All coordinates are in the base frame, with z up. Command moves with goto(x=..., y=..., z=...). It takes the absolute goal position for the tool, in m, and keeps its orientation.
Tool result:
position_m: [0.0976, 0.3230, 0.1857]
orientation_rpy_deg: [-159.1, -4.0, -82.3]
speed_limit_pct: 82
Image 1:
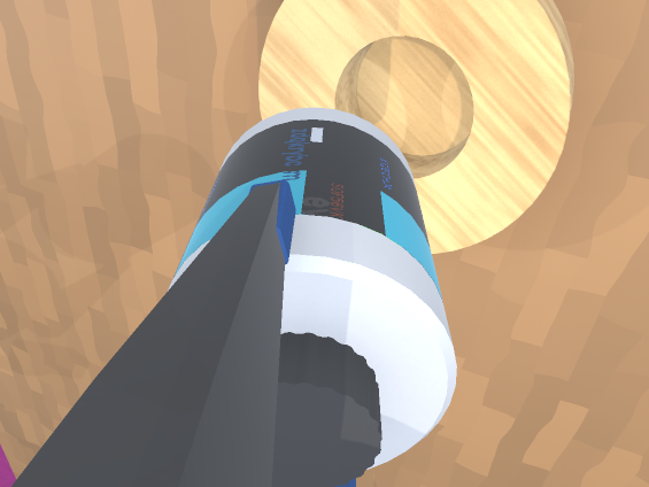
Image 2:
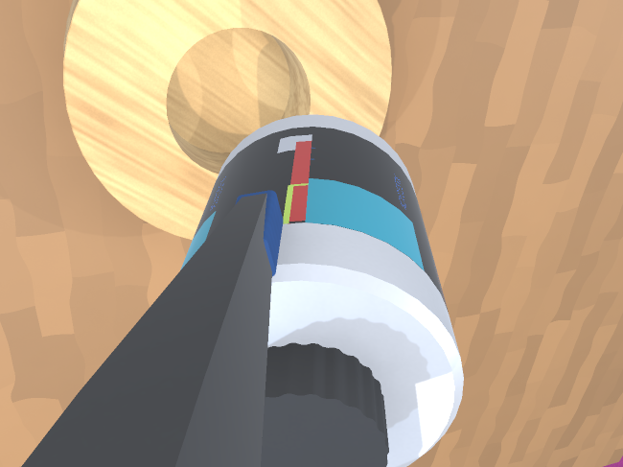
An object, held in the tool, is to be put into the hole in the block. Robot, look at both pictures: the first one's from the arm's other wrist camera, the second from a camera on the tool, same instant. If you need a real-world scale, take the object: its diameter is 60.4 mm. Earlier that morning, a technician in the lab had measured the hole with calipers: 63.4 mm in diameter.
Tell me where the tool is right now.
[0.0976, 0.3230, 0.1857]
